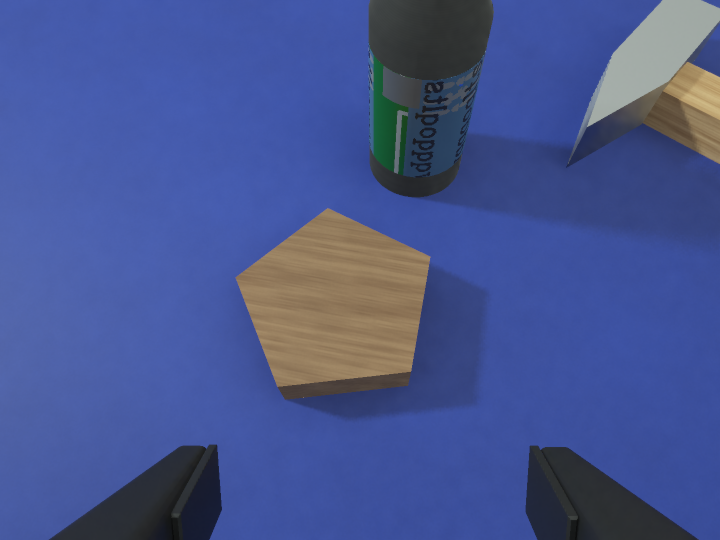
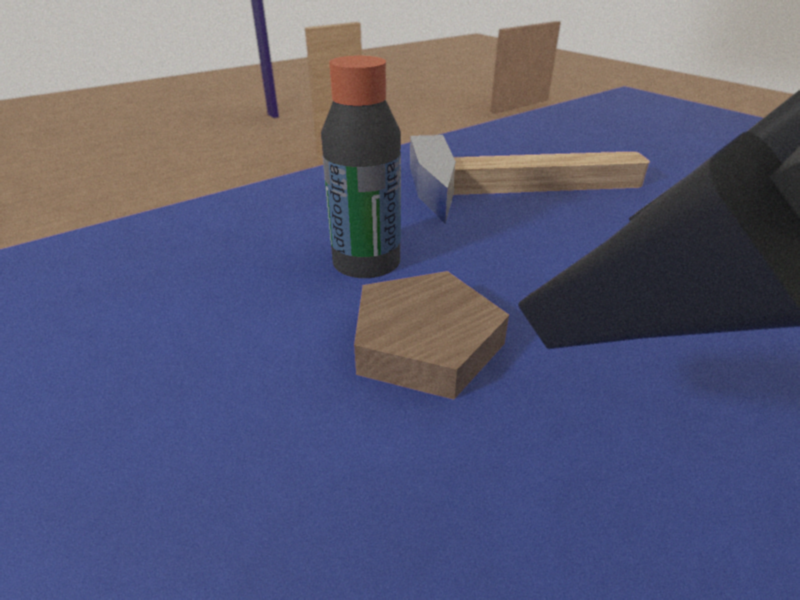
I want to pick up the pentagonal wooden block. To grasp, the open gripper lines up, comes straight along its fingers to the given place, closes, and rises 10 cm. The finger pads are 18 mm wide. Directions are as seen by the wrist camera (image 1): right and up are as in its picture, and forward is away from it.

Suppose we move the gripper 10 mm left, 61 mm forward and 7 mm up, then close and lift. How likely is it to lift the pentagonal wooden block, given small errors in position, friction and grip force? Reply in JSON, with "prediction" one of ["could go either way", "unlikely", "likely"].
{"prediction": "unlikely"}

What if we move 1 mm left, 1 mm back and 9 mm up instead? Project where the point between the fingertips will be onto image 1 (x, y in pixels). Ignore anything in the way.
(368, 441)

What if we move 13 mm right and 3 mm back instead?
(429, 482)

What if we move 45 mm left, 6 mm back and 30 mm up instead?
(169, 352)

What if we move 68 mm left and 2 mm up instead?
(82, 467)

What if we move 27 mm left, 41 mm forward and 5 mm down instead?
(284, 443)

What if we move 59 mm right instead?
(625, 477)

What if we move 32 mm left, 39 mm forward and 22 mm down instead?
(267, 498)
